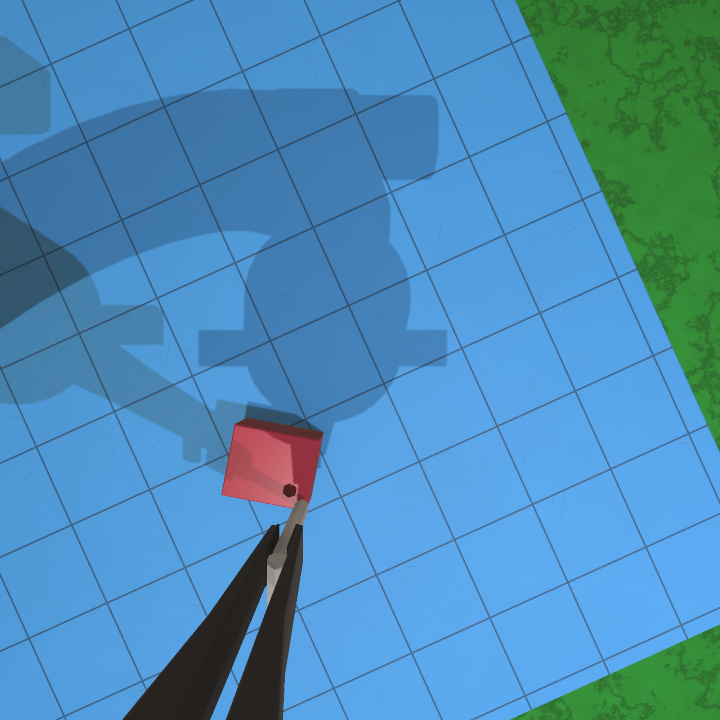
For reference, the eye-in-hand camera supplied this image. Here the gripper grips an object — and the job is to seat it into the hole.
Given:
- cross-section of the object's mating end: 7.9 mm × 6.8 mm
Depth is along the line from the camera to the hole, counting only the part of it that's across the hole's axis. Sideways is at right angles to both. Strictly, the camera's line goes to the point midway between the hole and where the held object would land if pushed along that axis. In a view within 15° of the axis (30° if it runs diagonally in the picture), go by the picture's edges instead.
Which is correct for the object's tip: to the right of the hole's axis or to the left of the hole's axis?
Right

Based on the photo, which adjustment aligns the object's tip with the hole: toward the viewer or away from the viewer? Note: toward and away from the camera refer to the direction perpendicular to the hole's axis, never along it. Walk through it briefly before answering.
Leading end at (302, 506), hole at (289, 490)
Gap along the axis ≈ 3.8 mm
Pushed straight in, it lands at (303, 503)
Its miss has a component of 6.2 px away from the viewer
Scale that way ≈ 1.85 px/mm
Offset = 6.2 / 1.85 = 3.4 mm
Final answer: Toward

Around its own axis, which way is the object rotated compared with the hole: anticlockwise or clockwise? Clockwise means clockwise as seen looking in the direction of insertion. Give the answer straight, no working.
Anticlockwise
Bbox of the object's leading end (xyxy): [296, 500, 307, 512]
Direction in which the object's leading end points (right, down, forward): [0.00, 0.00, 1.00]
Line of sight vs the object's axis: 22°
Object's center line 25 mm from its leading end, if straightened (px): (294, 526)
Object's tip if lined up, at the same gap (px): (288, 492)
